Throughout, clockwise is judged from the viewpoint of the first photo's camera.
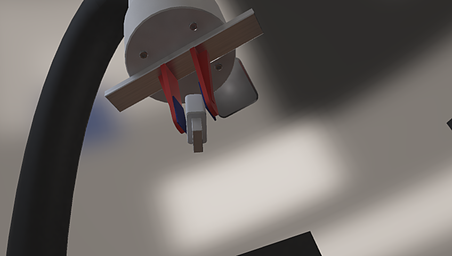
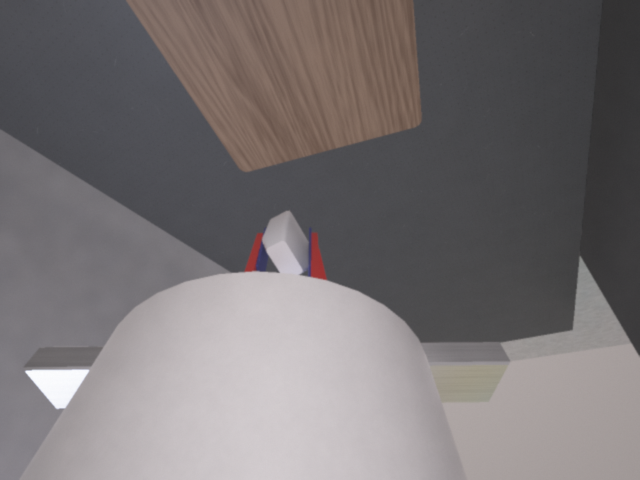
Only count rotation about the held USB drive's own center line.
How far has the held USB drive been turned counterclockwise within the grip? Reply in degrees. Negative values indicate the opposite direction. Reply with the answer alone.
-28
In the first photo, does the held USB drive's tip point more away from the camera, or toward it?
Toward
